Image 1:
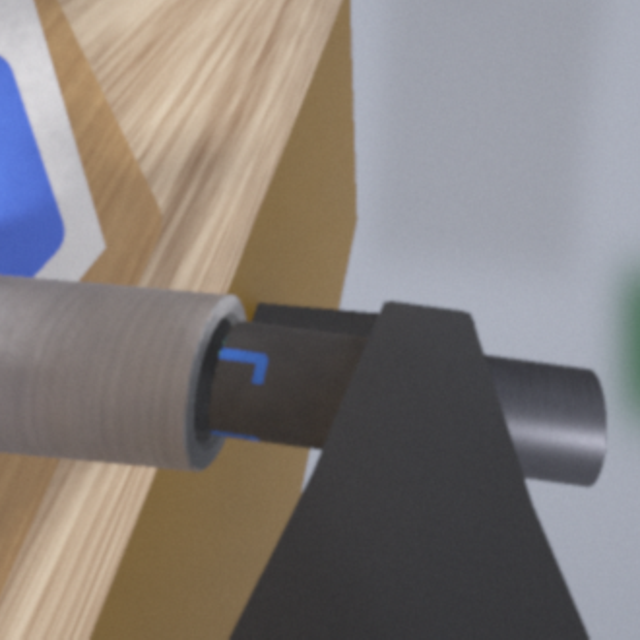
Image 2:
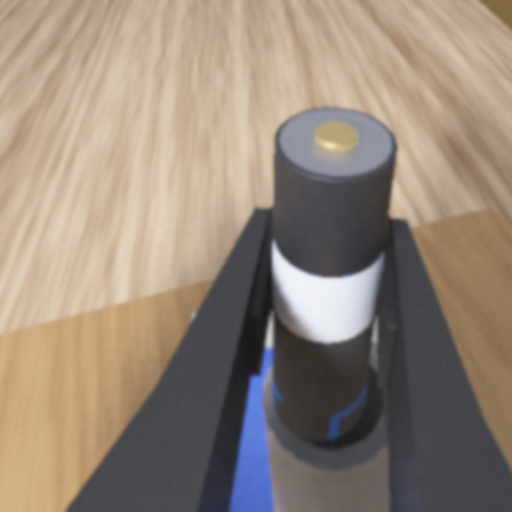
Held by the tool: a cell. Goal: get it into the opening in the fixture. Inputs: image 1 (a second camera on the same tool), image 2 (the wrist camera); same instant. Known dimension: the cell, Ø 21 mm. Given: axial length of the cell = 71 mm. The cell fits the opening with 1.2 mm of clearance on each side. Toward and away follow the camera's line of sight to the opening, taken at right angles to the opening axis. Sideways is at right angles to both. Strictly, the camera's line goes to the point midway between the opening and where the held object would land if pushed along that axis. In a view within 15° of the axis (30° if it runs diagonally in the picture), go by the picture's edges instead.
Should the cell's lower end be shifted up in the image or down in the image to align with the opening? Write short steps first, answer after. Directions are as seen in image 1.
Tip at [227, 376], opening at [220, 379]
Gap along the axis ≈ 2.3 mm
Pushed straight in, it lands at [215, 374]
Its miss has a component of 3.8 px up in the image
Scale that way ≈ 5.5 px/mm
Offset = 3.8 / 5.5 = 0.7 mm
So: Down
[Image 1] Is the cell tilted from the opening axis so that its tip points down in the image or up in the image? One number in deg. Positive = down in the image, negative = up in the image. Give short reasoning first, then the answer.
Tip at [227, 376]
50 mm back along its center line: [485, 411]
If it were straight, that would be at [487, 399]
The difference has a component of 12.1 px down in the image
At about 5.64 px/mm, that's 12.1 / 5.64 = 2.1 mm
Its back end leans asin(2.1 / 50) = 2° that way, so its tip points up in the image
So: -2
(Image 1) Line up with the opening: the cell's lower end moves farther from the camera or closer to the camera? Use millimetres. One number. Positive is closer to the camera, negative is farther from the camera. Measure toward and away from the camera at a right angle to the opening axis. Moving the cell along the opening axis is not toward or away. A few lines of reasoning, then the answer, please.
Image 1: tip at [227, 376], opening at [220, 379]
Image 2: tip at [318, 392], opening at [333, 391]
Let g be the gap along the axis, d the offset away from image 1's camera, and s the offset downward in image 1
s ≈ -0.7 mm
In image 1 it looks 1.1 mm out along the axis: 0.95 g + 0.3 d = 1.1
In image 2 it looks -3.4 mm across the axis (right is positive): 0.79 d + 0.61 s = -3.4
Solving: g = 2.3 mm, d = -3.8 mm
So: -3.8
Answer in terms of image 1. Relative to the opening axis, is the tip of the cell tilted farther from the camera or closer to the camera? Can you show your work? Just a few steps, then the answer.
If it were straight, the cell would be seen about 73° from end-on
It's seen about 76° from end-on
Its back end leans 76 - 73 = 3° farther from the camera, so its tip points closer to the camera
So: Closer
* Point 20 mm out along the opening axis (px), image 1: [320, 388]
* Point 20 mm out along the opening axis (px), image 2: [332, 333]
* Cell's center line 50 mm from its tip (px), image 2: [329, 227]
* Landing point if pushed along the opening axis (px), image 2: [318, 398]
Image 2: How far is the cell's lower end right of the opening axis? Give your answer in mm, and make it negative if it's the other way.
-3.4
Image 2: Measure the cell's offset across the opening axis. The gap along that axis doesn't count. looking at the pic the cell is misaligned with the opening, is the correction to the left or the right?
to the right
